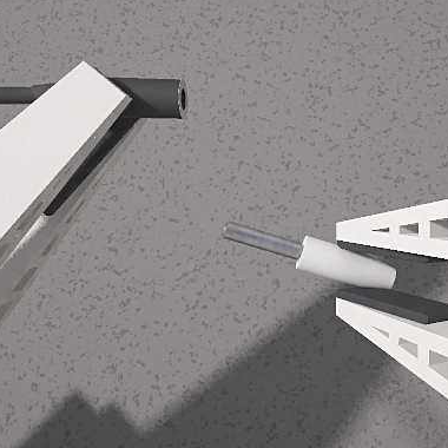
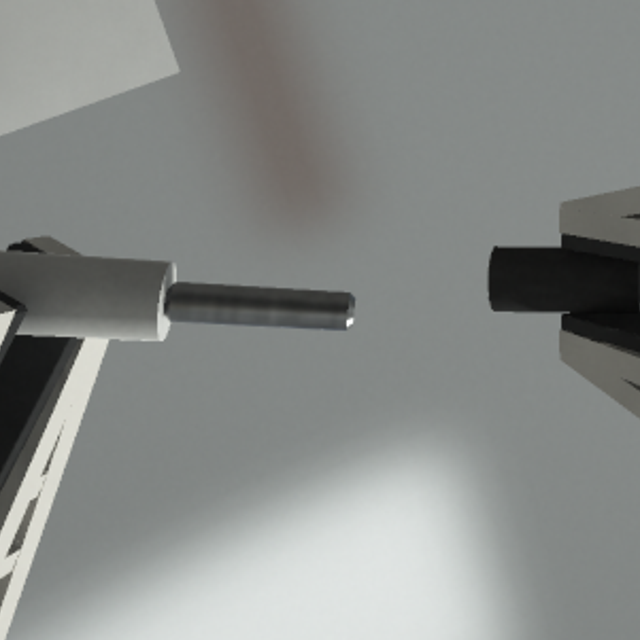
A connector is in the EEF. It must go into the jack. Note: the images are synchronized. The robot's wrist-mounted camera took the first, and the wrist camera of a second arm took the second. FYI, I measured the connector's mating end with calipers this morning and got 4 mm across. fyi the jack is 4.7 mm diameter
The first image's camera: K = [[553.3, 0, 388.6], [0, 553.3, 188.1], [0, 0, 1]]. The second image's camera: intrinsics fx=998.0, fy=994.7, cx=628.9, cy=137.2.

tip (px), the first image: (223, 228)
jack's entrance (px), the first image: (183, 99)
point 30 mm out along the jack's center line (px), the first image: (321, 103)
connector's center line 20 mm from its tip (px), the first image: (309, 254)
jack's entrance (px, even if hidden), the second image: (495, 278)
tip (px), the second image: (354, 312)
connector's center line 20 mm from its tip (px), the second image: (145, 300)
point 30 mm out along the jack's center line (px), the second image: (273, 276)
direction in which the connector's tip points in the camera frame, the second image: [0.97, 0.10, 0.23]
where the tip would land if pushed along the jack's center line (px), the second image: (435, 313)
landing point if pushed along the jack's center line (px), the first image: (183, 228)
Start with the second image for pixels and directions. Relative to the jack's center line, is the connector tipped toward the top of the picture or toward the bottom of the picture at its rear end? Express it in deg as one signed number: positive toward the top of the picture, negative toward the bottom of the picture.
3
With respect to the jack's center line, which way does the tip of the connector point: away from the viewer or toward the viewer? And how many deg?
19° away
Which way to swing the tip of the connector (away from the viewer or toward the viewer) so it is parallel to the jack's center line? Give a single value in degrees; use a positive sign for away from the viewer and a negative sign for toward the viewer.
-19
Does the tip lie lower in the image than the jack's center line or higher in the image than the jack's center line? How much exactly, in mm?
4.0 mm lower
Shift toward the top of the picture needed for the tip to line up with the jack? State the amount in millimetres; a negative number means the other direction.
4.0
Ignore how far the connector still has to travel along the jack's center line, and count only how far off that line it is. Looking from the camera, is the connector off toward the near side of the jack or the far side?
Near side
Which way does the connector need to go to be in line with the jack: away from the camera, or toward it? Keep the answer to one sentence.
It needs to go away from the camera.
